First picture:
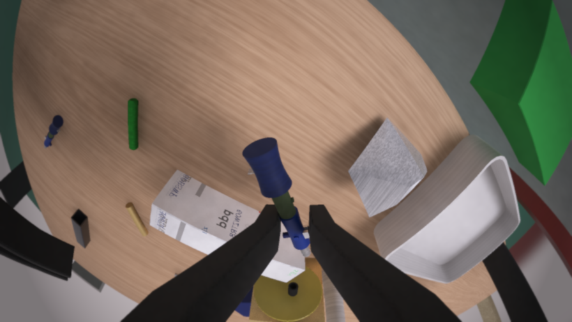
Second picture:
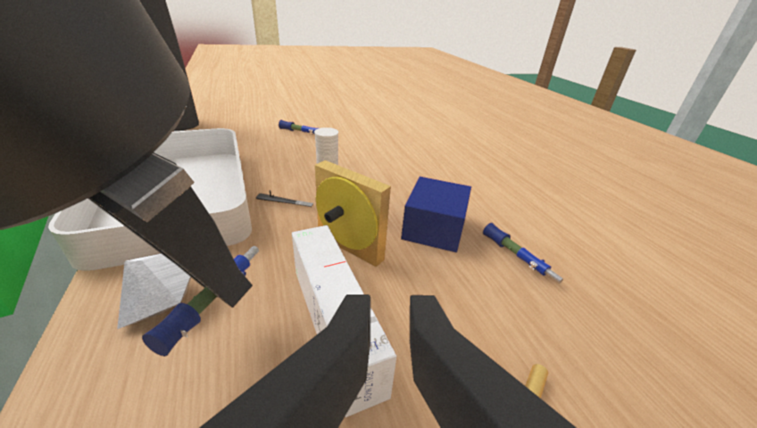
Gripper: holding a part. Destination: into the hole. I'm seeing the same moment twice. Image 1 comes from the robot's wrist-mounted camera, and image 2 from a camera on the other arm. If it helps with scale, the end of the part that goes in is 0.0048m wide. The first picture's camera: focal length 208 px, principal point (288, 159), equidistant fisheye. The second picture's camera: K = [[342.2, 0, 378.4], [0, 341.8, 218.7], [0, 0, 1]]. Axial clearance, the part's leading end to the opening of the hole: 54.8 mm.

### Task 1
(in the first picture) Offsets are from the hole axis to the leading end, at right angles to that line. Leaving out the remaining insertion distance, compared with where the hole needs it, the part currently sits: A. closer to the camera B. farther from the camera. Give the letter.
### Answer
A
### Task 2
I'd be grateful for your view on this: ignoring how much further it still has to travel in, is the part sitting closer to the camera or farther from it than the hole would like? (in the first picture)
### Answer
closer
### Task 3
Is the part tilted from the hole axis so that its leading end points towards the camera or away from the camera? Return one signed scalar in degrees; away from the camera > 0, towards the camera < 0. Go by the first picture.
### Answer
4
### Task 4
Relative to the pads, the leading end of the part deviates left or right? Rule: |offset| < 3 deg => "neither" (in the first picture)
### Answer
Right
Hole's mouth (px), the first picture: (293, 286)
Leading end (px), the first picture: (306, 253)
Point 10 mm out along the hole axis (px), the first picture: (293, 280)
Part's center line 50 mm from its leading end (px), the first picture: (277, 188)
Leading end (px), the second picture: (255, 249)
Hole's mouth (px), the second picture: (327, 218)
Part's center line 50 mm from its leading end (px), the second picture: (190, 311)
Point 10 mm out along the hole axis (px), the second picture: (317, 224)
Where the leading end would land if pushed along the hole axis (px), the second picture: (322, 210)
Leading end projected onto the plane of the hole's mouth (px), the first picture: (300, 291)
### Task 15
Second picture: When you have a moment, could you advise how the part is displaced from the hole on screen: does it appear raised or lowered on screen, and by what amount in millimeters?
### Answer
Raised, 6.6 mm
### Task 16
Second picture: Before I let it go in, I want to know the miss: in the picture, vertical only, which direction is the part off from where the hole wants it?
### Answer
Up
